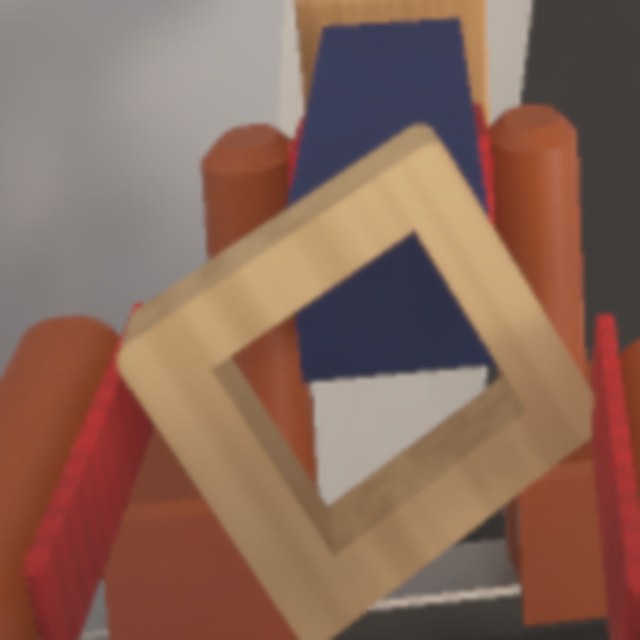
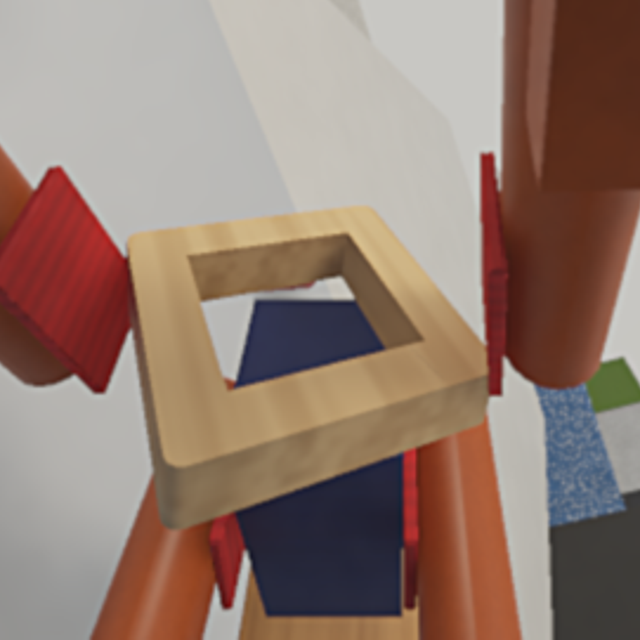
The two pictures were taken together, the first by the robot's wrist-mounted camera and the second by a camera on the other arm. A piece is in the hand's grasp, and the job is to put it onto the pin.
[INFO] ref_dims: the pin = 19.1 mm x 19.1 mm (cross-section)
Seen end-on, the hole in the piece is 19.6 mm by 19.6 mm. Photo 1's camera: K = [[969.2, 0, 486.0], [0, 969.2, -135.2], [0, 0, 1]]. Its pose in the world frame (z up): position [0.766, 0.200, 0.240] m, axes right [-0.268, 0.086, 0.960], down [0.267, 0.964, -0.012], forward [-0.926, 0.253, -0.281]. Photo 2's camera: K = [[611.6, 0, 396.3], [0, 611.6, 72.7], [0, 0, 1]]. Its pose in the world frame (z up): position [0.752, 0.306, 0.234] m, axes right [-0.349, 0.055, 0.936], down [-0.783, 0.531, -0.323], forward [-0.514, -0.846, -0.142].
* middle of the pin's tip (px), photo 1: (392, 293)
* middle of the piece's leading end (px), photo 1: (365, 352)
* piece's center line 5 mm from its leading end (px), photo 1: (372, 380)
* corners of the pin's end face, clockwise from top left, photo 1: (285, 214), (487, 199), (493, 366), (301, 383)
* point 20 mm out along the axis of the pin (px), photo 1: (390, 466)
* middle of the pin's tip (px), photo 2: (320, 369)
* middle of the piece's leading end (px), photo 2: (292, 347)
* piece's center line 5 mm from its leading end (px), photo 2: (298, 309)
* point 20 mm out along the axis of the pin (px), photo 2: (307, 249)
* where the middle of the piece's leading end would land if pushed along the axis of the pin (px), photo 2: (297, 380)
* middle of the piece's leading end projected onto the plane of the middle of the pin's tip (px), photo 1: (368, 307)

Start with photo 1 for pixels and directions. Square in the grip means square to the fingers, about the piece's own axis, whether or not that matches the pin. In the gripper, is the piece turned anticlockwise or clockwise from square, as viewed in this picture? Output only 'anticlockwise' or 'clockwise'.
anticlockwise

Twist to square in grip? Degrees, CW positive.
+32.4°

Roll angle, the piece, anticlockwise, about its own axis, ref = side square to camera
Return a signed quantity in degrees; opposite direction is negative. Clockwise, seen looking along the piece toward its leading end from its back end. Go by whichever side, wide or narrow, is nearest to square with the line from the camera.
17.8

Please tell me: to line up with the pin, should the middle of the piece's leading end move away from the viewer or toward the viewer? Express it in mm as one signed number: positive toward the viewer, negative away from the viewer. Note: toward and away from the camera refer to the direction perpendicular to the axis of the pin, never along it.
1.6

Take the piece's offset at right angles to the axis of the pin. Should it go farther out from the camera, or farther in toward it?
Farther in toward the camera, 1.6 mm.

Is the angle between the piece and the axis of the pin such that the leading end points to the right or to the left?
left

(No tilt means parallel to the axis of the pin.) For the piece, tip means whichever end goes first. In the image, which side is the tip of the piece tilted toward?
Left

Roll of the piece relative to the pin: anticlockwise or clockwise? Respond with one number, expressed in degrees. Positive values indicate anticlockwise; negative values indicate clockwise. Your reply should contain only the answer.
26.5

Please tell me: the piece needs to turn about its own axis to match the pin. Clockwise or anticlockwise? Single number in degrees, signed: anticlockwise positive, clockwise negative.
-26.5

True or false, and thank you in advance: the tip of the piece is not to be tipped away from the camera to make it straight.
True

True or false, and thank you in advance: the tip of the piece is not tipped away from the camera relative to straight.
False
